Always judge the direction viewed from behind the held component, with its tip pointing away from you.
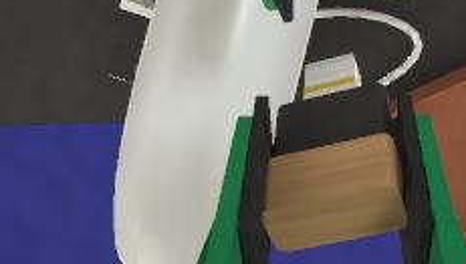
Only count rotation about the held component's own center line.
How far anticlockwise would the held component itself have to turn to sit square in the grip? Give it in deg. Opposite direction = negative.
-15
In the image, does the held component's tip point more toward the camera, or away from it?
away
